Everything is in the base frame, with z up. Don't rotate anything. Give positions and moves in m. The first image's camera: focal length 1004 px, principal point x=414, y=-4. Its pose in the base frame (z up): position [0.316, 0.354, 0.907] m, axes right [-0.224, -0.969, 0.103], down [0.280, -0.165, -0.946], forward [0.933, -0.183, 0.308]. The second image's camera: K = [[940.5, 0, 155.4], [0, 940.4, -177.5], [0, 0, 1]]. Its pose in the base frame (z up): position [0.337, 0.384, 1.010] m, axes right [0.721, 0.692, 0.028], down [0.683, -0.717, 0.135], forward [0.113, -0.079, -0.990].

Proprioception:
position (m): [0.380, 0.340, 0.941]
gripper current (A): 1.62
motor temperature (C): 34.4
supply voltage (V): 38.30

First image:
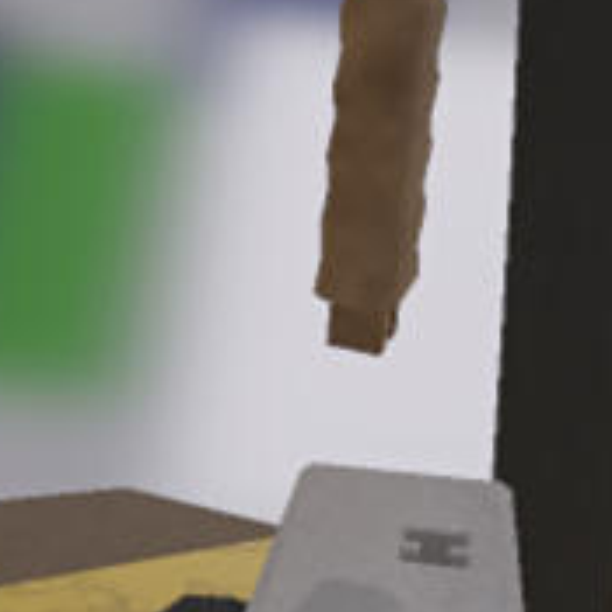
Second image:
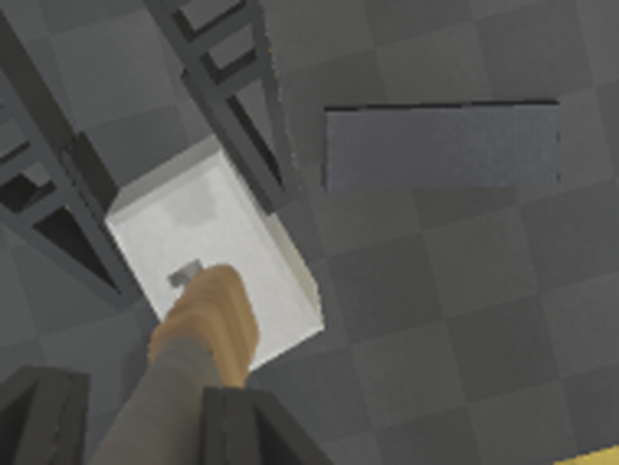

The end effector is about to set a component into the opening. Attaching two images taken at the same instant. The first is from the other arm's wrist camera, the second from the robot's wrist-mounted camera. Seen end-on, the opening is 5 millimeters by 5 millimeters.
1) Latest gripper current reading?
1.62 A
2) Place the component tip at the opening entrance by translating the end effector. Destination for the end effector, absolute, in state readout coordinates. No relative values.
[0.383, 0.332, 0.927]
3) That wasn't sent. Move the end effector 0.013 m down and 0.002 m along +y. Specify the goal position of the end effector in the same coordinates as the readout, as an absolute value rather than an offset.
[0.380, 0.342, 0.928]
